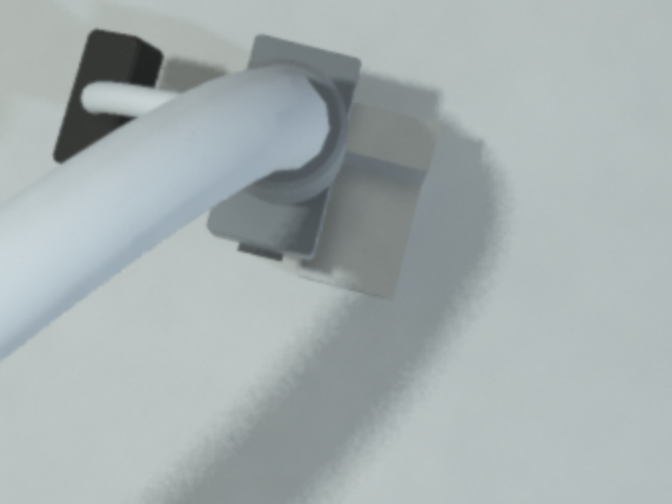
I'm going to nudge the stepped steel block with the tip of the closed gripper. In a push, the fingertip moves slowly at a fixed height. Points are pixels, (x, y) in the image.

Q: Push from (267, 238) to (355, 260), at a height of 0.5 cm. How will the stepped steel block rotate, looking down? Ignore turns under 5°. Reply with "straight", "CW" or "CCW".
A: CCW
